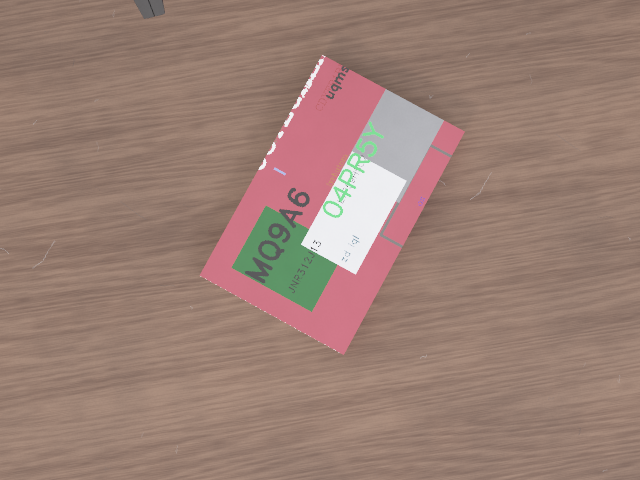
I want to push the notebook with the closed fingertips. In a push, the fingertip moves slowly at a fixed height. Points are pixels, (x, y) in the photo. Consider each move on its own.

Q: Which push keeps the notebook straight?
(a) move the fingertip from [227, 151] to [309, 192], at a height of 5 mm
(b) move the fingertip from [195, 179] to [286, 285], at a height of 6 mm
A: (a)

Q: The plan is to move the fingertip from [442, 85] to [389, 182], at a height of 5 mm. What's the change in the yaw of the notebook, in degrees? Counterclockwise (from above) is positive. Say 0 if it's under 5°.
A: -13

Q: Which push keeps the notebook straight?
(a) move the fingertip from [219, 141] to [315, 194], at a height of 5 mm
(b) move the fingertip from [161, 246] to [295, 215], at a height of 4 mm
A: (a)

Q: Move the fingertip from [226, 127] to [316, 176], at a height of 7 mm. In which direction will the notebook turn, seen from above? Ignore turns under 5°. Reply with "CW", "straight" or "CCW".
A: CW

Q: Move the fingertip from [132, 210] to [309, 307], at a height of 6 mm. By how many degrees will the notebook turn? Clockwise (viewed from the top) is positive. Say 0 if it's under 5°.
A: -35

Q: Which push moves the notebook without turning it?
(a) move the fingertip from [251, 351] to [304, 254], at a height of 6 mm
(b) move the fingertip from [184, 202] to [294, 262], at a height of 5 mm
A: (a)

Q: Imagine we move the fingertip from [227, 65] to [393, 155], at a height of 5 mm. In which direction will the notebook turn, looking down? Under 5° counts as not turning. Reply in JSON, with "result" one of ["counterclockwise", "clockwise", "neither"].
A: {"result": "clockwise"}

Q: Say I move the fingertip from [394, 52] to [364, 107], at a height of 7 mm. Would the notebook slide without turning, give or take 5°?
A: Yes.

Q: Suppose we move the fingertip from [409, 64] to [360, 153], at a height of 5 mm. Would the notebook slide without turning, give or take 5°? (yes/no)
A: yes

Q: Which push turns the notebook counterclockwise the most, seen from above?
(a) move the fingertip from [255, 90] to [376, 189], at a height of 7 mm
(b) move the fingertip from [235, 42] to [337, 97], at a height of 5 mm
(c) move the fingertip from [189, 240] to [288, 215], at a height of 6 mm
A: (c)
